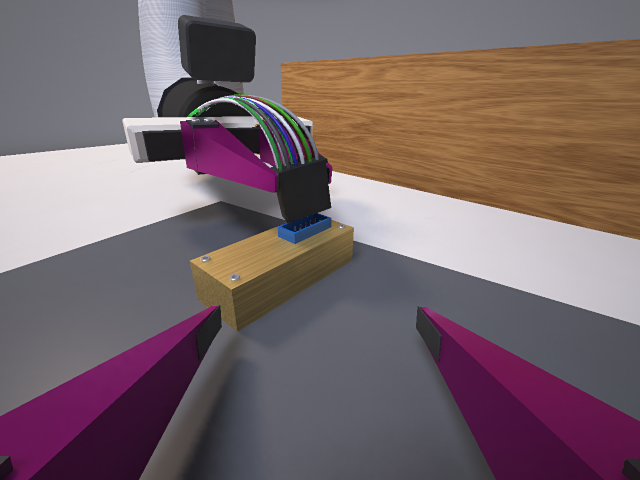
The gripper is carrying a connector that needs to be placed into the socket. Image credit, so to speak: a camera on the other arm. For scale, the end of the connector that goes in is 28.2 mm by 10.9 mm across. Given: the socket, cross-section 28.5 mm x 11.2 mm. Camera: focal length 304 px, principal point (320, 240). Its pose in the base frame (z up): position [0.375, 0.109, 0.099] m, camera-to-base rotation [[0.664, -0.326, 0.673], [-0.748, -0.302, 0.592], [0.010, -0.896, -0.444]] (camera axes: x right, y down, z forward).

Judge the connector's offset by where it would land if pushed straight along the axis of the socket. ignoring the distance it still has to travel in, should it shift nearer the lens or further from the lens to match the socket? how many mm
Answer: nearer the lens, 4.5 mm
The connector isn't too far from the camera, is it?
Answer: Yes, it is.
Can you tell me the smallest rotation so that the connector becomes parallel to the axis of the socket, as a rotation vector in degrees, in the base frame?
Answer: [1, 11, 0]
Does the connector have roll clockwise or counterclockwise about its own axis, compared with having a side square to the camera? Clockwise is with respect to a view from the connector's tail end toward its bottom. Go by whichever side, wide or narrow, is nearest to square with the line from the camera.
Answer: counterclockwise
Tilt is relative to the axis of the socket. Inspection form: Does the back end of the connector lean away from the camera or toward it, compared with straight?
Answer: The back end leans 8° toward the camera.
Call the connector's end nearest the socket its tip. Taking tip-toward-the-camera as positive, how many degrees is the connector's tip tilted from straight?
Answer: -8 degrees
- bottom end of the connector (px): (306, 211)
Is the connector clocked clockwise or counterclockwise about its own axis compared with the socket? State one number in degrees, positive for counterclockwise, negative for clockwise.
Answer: -24
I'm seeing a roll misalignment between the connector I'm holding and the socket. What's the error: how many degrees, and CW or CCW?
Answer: 24° CW
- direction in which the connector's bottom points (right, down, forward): [0.13, 0.82, 0.56]
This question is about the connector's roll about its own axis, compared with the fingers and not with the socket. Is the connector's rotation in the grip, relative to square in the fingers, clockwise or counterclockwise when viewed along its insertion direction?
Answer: Clockwise
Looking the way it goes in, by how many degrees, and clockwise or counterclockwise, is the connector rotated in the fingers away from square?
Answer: It's rotated 9° clockwise away from square.
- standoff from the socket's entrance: 4.5 mm
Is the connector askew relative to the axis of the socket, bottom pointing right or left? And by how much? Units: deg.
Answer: 8° right
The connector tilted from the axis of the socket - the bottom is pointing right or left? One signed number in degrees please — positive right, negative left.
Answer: 8
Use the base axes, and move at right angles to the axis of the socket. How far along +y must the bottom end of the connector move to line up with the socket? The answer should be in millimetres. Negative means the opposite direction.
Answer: -2.6
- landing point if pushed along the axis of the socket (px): (306, 219)
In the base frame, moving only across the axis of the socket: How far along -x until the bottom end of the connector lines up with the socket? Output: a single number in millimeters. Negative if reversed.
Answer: 3.8
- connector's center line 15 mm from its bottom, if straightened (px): (306, 187)
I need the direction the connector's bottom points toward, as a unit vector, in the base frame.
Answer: [0.20, -0.01, -0.98]
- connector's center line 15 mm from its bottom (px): (302, 188)
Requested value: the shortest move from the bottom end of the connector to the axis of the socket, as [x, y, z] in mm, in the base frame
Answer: [-3.8, -2.6, 0.0]
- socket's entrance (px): (305, 222)
